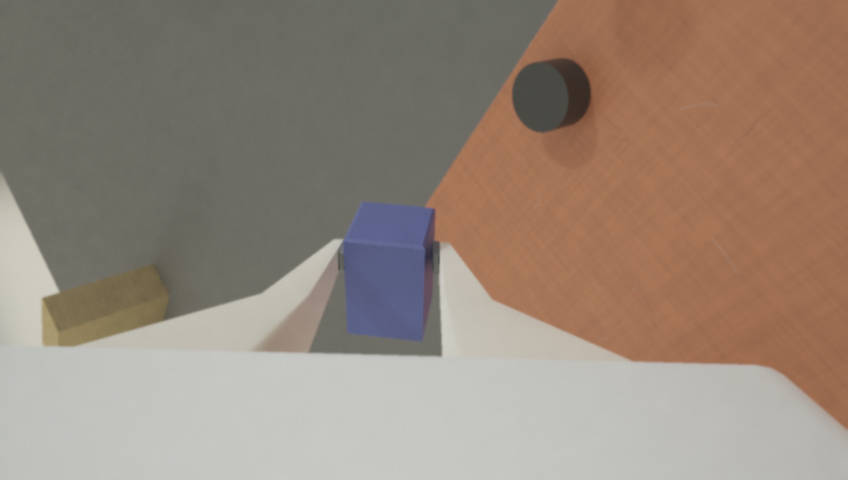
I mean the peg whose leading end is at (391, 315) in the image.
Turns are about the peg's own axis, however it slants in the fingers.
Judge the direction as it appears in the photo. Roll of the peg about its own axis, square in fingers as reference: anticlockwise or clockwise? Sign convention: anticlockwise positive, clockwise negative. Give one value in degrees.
-7

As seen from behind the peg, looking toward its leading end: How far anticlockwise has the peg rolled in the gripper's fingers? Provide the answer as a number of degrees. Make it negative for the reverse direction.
-7
